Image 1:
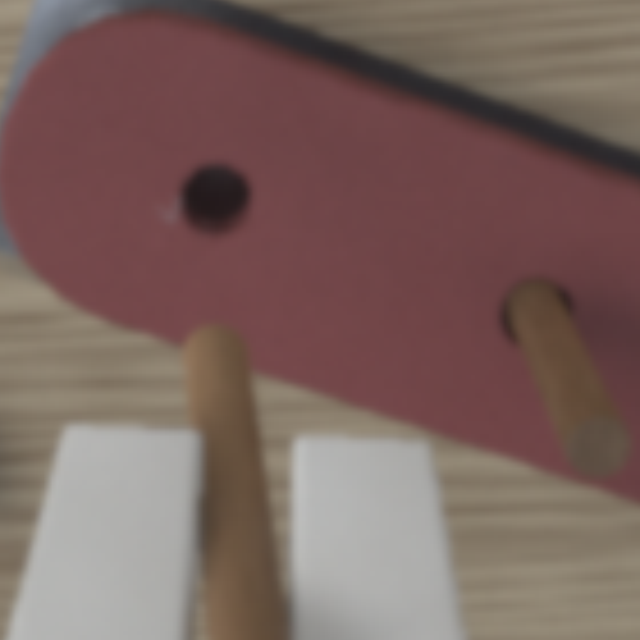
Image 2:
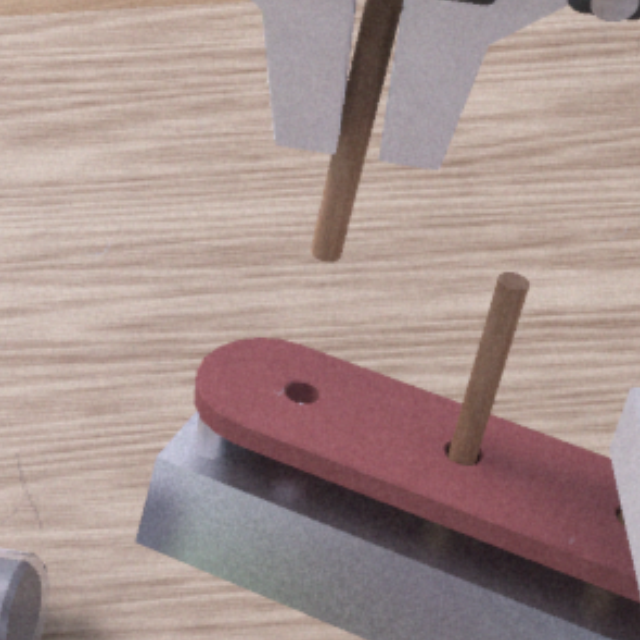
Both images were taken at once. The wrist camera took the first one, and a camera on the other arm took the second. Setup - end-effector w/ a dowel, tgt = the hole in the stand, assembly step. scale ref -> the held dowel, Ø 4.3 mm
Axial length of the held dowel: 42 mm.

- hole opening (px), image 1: (217, 200)
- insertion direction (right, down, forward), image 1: [-0.03, -0.41, 0.91]
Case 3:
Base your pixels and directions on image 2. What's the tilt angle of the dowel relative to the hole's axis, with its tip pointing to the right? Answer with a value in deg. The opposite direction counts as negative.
-3
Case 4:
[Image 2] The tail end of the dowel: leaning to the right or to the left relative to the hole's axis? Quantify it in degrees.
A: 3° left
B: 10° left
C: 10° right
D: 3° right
D
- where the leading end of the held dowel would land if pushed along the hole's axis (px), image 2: (300, 406)
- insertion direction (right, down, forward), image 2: [-0.14, 0.75, 0.65]
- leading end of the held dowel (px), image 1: (215, 354)
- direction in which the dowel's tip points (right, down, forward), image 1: [-0.08, -0.51, 0.85]
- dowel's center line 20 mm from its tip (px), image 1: (232, 498)
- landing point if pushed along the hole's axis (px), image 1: (216, 247)
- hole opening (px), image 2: (302, 391)
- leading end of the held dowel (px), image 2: (326, 252)
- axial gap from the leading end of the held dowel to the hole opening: 27.0 mm
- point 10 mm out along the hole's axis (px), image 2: (311, 338)
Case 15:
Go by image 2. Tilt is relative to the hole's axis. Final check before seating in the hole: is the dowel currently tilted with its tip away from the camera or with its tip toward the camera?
It is tilted with its tip 7° away from the camera.
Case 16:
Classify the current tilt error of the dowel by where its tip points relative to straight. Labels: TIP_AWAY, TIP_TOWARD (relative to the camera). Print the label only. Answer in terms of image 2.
TIP_AWAY
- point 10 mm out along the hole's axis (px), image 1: (216, 234)
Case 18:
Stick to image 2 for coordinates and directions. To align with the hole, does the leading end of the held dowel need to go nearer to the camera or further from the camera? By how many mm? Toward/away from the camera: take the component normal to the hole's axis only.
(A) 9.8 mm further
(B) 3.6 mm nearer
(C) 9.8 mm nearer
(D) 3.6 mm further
D
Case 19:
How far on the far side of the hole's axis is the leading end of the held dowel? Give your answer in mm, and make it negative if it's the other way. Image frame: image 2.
-3.6
